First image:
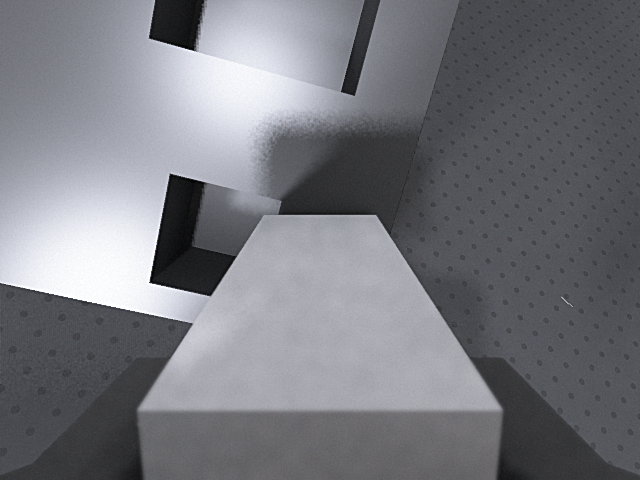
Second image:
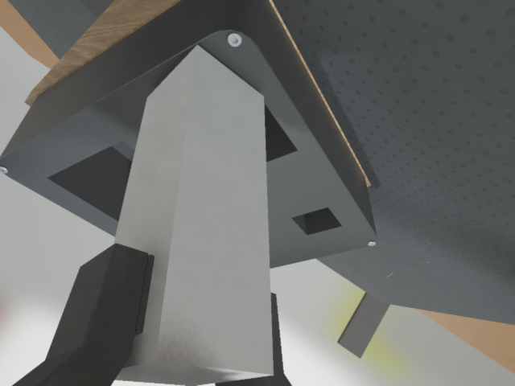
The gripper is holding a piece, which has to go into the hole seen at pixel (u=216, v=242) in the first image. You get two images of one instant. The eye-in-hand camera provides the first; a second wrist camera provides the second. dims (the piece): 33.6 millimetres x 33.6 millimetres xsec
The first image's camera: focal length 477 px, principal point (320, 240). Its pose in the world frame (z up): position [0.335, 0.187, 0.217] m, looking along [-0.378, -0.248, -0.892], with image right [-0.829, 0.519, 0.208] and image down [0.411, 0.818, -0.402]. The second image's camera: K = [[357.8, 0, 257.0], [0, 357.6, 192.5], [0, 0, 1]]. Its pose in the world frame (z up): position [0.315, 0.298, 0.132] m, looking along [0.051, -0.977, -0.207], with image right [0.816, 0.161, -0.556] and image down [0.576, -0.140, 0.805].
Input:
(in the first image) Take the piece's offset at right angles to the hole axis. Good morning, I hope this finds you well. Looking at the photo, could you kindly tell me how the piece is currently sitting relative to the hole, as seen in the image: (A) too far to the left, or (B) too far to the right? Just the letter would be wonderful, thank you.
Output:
B
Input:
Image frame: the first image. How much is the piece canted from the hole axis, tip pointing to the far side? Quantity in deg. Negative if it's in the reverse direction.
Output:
0
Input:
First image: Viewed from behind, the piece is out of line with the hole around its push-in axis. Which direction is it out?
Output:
Counterclockwise
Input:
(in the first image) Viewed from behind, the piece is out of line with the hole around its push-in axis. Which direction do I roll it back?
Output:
Clockwise
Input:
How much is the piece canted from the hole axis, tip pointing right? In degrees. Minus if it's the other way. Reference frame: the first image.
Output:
4
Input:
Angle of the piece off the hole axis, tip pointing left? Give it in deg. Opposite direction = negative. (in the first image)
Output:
-4
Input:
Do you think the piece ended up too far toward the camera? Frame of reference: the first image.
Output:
No
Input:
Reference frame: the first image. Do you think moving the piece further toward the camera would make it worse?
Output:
No
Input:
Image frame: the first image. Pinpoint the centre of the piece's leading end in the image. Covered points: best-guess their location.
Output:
(319, 268)
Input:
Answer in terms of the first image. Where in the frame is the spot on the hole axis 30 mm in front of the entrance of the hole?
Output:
(198, 272)
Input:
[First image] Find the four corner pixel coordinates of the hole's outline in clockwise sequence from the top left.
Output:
(169, 173), (285, 201), (259, 307), (149, 283)
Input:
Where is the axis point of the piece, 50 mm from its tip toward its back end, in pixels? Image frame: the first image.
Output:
(319, 337)
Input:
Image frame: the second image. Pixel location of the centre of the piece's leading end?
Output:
(205, 97)
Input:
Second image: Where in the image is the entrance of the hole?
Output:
(248, 140)
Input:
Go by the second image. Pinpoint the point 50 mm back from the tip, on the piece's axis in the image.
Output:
(195, 200)
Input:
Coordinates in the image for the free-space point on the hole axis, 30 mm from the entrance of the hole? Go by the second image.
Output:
(246, 190)
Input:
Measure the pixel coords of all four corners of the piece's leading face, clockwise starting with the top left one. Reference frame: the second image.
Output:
(197, 44), (263, 96), (211, 136), (147, 97)
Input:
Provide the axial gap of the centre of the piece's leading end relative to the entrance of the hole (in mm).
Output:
3 mm
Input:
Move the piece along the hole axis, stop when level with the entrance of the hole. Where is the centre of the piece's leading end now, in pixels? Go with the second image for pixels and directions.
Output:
(206, 91)
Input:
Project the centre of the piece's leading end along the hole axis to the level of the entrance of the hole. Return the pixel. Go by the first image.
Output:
(319, 265)
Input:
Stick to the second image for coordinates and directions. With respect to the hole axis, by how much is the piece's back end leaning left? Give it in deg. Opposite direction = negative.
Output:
-3
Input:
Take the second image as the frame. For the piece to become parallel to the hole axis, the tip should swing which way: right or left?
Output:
Right
